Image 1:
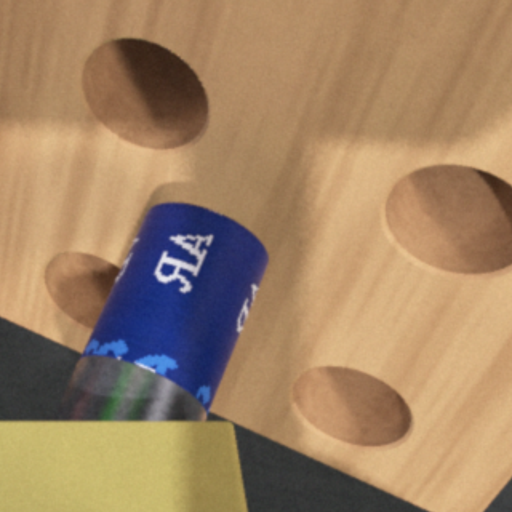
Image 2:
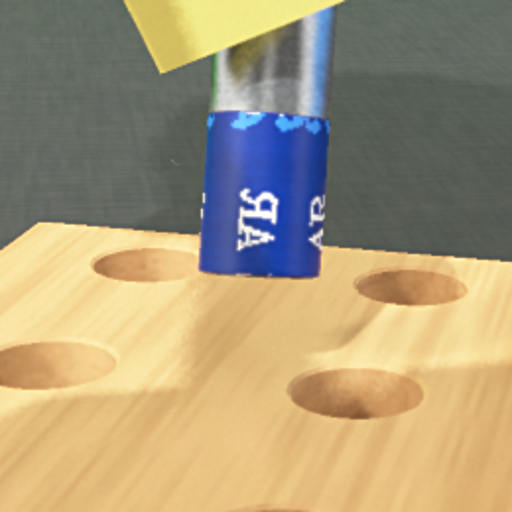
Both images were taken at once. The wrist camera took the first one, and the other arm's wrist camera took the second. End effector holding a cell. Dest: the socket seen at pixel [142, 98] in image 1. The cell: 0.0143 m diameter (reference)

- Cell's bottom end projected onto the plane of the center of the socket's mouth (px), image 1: (239, 174)
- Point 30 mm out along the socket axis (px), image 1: (29, 274)
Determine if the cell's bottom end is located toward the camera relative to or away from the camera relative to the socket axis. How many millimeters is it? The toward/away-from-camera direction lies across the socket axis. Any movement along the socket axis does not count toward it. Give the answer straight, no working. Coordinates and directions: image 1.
Away, 2.9 mm
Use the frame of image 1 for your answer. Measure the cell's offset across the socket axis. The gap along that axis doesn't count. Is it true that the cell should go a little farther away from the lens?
No
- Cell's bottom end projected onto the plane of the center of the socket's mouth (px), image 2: (257, 362)
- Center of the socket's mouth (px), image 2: (357, 389)
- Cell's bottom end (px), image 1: (207, 236)
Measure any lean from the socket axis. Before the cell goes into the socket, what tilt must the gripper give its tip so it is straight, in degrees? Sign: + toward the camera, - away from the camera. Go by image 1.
-17°
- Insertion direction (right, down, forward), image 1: [0.43, -0.65, 0.63]
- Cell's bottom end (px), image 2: (259, 276)
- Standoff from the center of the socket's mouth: 11.1 mm
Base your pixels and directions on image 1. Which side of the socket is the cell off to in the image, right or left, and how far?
Right, 14.0 mm
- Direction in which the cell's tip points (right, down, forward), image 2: [-0.05, 1.00, -0.05]
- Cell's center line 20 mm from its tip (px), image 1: (138, 398)
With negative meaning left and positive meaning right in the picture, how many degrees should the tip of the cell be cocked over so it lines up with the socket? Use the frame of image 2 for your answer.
2°
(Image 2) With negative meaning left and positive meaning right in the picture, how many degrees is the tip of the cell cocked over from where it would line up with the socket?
-2°
